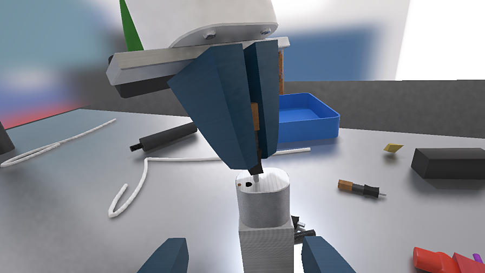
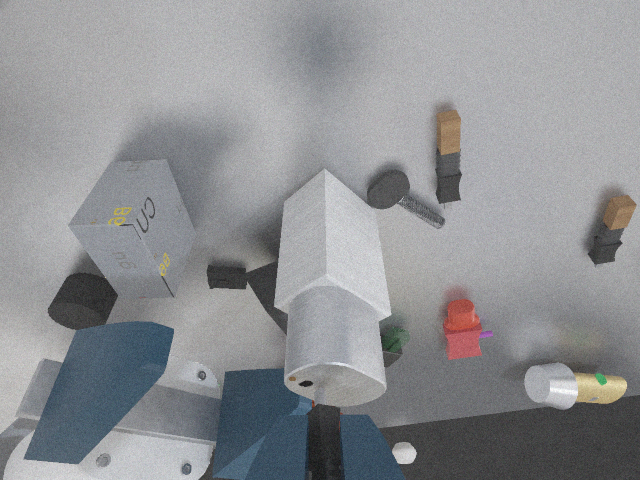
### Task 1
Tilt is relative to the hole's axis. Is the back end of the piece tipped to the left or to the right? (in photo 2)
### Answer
right
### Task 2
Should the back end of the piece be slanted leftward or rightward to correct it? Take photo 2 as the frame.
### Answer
It should be slanted leftward.
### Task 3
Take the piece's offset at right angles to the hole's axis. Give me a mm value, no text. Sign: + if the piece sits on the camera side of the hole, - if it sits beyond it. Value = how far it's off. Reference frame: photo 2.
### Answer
-2.2
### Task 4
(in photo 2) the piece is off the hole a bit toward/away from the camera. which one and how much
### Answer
away, 2.2 mm
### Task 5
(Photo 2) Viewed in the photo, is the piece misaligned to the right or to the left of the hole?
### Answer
Right
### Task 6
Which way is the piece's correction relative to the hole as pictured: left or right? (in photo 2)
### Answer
Left
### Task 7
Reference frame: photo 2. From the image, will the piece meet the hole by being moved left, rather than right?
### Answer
Yes
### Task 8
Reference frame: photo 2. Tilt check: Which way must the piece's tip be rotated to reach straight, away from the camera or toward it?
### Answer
The tip must be rotated 5° toward the camera.
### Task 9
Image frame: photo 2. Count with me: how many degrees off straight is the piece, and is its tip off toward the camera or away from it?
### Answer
5 degrees, away from the camera.
